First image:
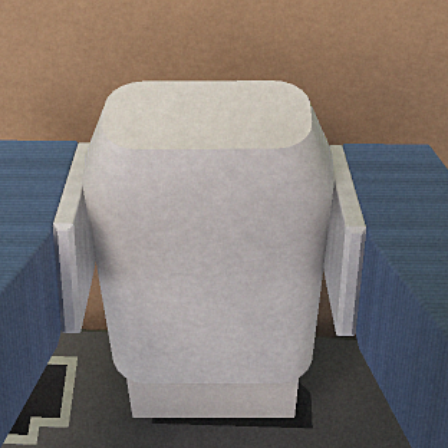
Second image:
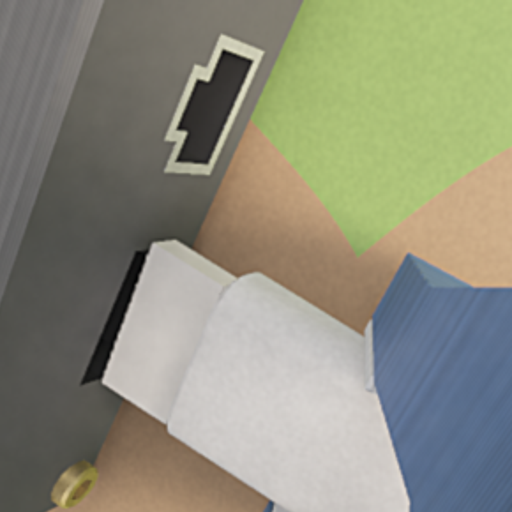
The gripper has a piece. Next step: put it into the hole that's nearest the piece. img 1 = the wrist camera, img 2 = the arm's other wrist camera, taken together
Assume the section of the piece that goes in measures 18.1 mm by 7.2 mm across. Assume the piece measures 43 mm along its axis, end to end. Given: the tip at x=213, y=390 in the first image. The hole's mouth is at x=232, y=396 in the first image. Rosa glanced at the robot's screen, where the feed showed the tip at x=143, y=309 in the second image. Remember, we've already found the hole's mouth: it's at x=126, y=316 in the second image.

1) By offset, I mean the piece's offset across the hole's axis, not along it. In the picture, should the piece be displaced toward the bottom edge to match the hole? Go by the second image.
Yes

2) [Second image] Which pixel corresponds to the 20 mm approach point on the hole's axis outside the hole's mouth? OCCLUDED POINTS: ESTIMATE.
x=262, y=413

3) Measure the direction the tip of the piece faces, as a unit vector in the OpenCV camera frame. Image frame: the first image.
[0.02, 0.67, 0.75]

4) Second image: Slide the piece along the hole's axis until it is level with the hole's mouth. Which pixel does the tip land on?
x=131, y=301

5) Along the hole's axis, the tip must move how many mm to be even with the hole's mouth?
2 mm

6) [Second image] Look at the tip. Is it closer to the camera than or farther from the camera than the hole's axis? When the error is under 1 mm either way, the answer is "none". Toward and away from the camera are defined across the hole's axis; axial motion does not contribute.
closer

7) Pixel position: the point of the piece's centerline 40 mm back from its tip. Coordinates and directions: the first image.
x=207, y=141

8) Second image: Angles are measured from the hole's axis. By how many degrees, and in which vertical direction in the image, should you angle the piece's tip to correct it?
3° up

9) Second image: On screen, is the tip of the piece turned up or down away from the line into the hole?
down

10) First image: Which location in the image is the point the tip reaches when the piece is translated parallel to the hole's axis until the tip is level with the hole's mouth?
x=213, y=398

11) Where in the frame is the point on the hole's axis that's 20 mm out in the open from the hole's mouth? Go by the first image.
x=241, y=298

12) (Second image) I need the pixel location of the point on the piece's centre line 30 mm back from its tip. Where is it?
x=361, y=448

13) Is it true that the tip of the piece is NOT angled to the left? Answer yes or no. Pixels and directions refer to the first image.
yes

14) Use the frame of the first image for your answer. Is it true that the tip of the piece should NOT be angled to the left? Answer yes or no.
no
